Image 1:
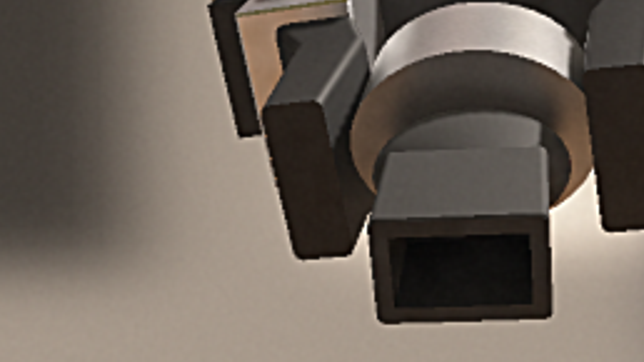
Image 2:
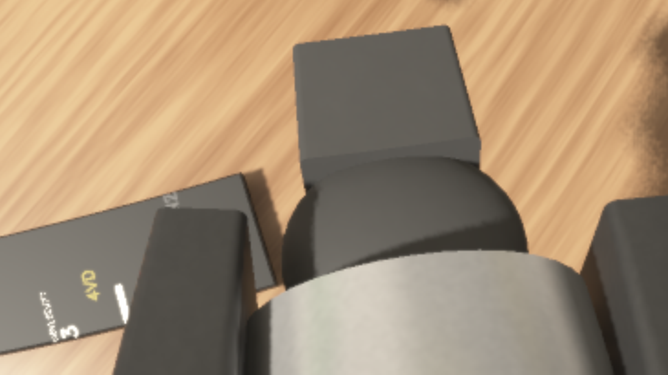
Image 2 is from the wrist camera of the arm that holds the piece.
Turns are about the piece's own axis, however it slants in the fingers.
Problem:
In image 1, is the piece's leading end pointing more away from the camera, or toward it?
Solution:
toward

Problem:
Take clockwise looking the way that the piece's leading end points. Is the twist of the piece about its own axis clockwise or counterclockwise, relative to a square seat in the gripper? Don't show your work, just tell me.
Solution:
counterclockwise
